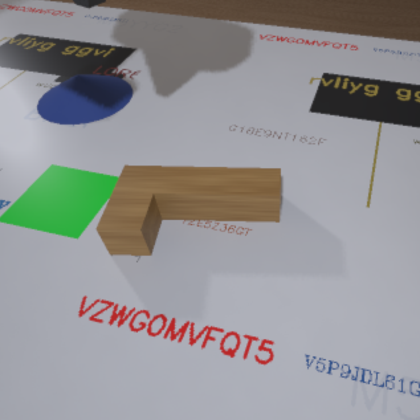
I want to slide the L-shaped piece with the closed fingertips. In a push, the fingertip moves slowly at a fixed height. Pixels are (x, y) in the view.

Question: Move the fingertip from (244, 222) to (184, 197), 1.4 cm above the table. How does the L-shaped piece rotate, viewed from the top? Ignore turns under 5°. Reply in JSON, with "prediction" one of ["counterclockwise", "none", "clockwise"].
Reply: {"prediction": "counterclockwise"}
